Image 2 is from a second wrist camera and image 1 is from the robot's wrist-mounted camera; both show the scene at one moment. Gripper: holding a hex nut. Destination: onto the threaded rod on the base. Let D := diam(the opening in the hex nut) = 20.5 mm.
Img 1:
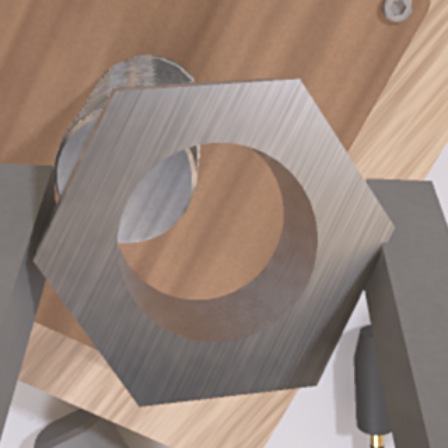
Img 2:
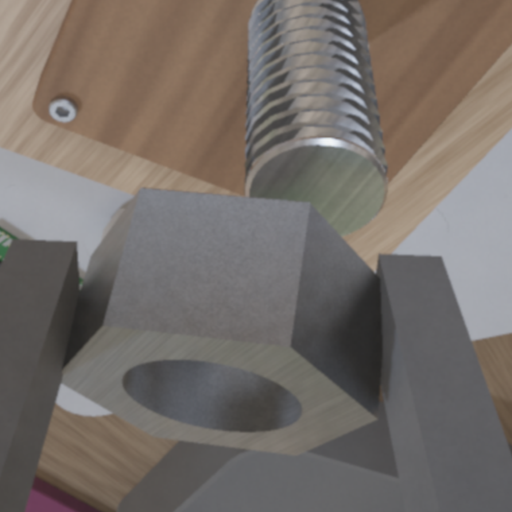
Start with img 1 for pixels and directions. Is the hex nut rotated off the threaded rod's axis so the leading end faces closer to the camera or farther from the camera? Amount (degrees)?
Farther, 12.3°

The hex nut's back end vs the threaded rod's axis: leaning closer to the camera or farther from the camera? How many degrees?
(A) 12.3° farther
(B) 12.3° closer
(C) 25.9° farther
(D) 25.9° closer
B

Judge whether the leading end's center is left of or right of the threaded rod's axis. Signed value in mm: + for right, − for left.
10.3

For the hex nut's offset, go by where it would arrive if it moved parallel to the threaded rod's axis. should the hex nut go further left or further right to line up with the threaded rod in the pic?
further left

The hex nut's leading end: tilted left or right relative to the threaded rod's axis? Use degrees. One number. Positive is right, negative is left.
-5.5

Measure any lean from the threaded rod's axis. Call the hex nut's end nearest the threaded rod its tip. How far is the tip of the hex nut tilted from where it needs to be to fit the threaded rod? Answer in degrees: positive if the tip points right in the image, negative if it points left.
-5.5°

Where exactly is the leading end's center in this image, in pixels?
[200, 216]

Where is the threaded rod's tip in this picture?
[124, 177]

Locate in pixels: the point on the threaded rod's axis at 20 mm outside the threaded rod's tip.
[105, 232]

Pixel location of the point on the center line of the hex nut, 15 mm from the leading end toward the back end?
[216, 239]

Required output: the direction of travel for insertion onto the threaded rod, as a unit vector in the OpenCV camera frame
[-0.01, -0.27, 0.96]

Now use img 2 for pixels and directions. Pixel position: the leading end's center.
[236, 268]

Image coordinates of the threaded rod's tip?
[316, 195]

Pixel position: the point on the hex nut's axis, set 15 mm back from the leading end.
[214, 382]

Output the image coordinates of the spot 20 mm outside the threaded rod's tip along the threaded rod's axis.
[323, 314]

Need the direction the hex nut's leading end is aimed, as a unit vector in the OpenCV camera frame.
[0.15, -0.83, 0.54]

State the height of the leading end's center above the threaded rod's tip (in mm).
13.5 mm

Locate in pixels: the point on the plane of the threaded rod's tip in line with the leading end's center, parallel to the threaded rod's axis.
[238, 191]

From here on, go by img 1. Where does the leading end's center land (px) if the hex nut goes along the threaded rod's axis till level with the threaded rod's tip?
[202, 181]
